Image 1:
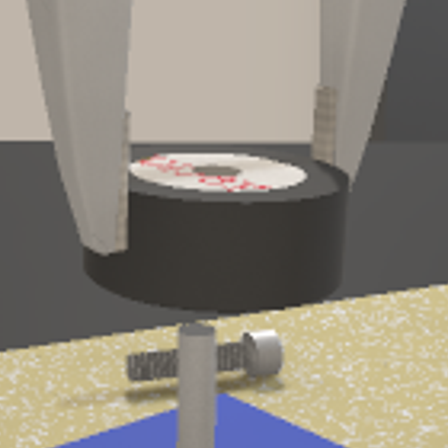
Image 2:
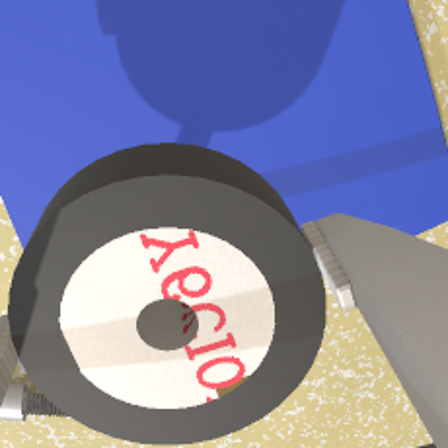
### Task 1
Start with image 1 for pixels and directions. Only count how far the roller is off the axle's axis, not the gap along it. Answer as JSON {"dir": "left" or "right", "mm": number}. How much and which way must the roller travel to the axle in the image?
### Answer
{"dir": "left", "mm": 3.1}

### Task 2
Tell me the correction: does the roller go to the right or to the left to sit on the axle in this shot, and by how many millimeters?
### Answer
To the left, 3.1 millimeters

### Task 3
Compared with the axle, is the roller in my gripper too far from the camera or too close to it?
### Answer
It's too close to the camera.

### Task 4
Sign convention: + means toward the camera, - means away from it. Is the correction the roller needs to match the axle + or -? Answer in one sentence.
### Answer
The correction is -.

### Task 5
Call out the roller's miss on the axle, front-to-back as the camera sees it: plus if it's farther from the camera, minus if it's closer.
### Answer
-3.9 mm

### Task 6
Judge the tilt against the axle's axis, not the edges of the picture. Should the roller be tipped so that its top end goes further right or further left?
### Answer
left

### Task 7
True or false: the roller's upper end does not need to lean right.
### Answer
true

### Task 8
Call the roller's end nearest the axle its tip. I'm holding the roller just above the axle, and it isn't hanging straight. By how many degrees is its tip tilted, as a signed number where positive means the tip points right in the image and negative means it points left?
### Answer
-2°
